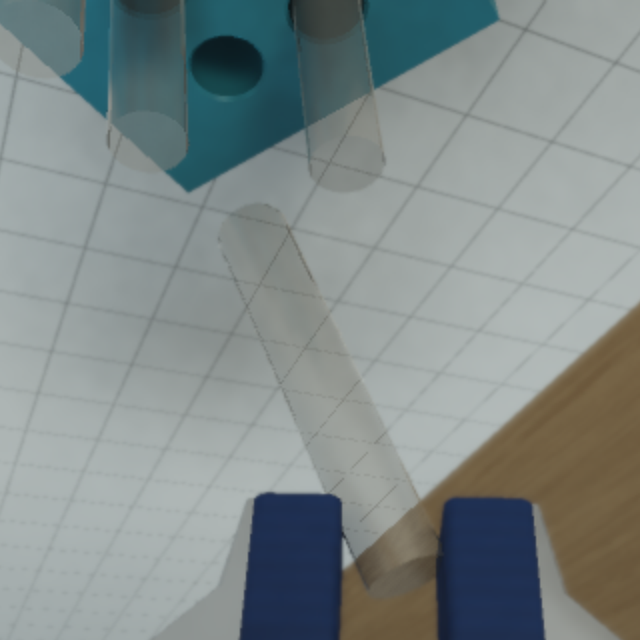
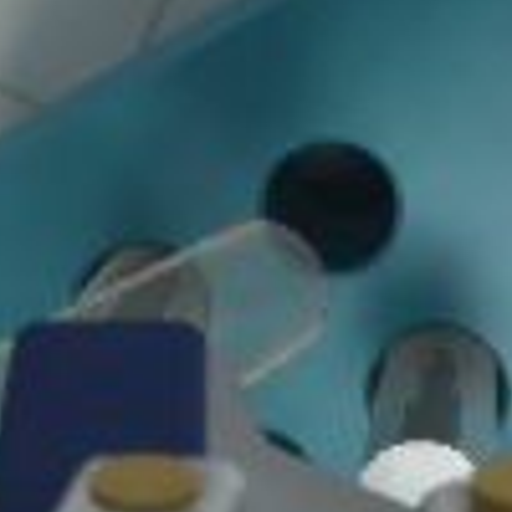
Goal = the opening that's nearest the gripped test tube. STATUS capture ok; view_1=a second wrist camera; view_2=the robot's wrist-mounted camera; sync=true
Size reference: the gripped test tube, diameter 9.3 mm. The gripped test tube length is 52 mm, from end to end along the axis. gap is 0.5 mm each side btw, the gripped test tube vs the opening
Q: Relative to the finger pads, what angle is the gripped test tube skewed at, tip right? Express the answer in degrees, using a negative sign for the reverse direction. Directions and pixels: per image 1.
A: -23
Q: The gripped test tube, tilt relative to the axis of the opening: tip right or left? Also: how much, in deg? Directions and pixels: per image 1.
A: 16° left
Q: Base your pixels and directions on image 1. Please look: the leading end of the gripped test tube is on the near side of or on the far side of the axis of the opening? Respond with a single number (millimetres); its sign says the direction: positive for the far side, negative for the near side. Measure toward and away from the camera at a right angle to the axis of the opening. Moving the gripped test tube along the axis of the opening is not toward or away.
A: 0.3
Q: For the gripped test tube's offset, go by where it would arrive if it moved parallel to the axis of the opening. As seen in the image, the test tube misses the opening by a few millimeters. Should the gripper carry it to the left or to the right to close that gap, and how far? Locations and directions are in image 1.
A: To the left, 1.8 mm
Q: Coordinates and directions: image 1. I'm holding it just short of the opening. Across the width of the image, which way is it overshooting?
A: To the right.
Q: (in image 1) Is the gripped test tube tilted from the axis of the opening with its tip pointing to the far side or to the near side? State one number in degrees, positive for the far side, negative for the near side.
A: 1
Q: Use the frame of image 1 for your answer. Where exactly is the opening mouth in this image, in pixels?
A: (227, 69)
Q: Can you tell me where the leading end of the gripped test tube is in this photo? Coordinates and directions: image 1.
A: (250, 228)
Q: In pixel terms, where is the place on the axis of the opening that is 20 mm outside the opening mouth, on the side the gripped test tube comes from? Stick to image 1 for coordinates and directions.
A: (233, 173)
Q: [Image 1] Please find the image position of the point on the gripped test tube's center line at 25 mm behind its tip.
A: (318, 378)
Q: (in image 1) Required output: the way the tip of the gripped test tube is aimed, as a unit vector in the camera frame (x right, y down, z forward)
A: [-0.36, -0.82, 0.44]
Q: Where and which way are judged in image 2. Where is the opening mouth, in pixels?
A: (329, 207)
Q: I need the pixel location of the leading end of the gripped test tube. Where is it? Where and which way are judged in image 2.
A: (268, 287)
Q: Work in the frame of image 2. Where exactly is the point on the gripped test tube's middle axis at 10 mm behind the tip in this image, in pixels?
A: (208, 322)
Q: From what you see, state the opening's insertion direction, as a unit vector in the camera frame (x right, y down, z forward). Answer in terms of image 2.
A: [0.12, -0.23, 0.96]
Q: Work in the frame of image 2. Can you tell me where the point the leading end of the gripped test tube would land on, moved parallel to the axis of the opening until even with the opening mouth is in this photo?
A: (306, 202)
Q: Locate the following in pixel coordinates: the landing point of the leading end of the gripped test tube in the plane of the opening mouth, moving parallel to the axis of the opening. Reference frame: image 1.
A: (239, 70)
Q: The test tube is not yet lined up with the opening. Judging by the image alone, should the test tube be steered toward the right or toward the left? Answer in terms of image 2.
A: Toward the right
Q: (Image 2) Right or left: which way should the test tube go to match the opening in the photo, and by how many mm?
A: Right, 1.8 mm
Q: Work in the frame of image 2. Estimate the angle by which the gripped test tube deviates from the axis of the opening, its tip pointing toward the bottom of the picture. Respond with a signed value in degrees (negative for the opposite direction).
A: 0
